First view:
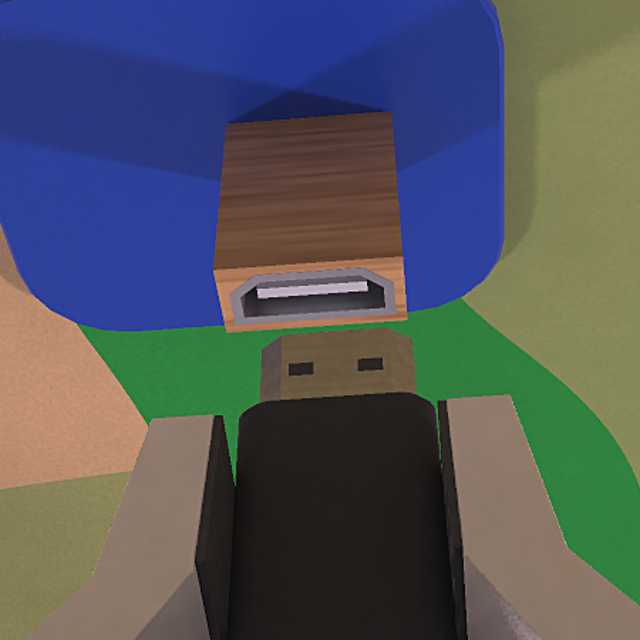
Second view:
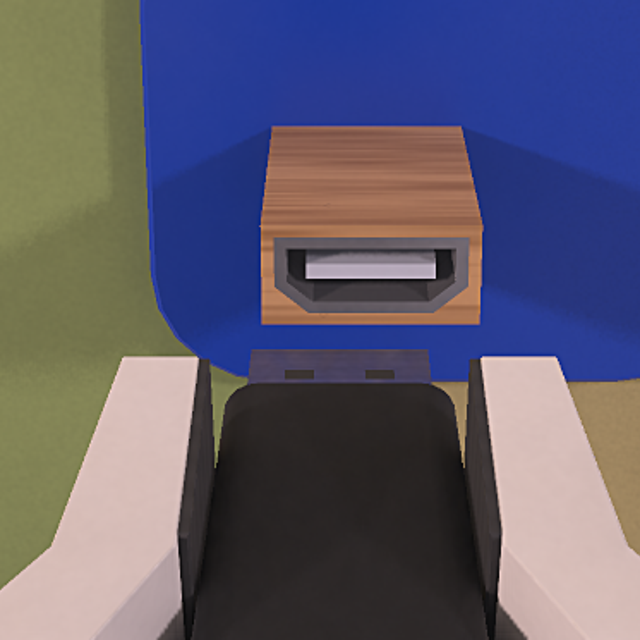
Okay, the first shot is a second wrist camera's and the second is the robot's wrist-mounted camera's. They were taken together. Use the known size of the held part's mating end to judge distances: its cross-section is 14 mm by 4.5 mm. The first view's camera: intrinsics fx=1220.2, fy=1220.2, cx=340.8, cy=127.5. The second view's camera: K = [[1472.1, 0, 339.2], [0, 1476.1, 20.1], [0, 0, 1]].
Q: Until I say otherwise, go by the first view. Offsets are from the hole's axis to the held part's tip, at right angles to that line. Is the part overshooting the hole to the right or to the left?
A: right
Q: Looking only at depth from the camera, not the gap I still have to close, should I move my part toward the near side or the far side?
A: Toward the far side.
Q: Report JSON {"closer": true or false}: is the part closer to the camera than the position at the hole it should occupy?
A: {"closer": true}
